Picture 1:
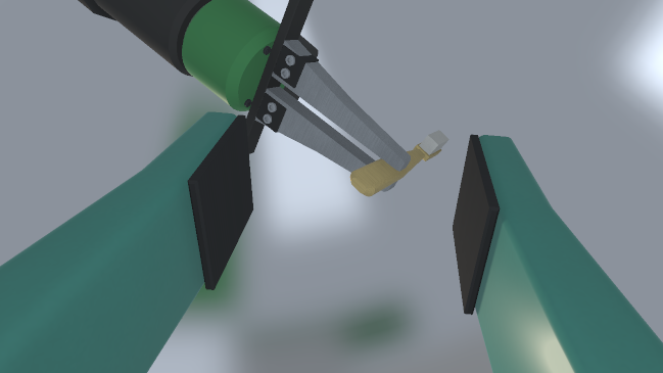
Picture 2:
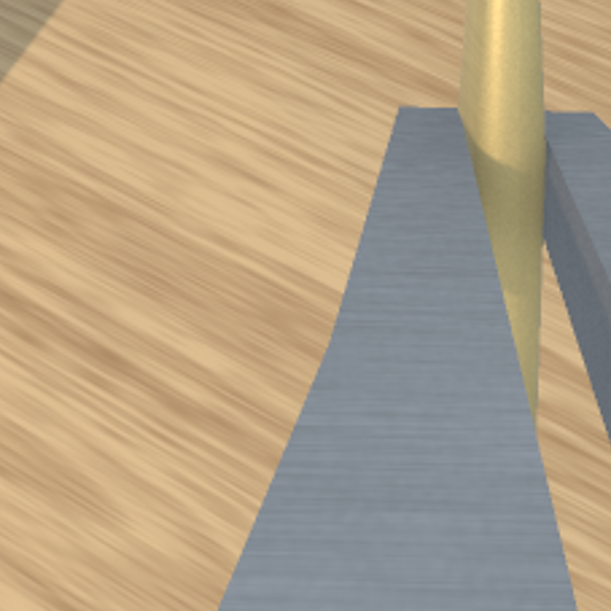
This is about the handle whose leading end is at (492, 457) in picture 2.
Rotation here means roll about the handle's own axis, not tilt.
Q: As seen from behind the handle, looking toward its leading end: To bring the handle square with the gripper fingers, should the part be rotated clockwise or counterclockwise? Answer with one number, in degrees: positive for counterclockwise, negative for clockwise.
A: -8
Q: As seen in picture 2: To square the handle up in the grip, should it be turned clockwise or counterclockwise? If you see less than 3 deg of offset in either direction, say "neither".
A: Clockwise
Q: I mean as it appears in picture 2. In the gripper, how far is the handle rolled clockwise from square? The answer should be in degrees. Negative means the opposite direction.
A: -8
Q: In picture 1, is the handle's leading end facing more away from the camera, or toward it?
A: Toward
